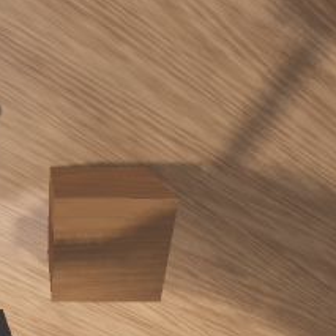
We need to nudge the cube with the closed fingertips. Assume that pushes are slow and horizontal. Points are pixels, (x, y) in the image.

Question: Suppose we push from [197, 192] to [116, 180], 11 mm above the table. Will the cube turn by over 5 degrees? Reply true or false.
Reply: true

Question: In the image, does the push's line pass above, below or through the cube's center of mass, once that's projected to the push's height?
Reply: Above it

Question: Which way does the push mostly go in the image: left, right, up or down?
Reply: left
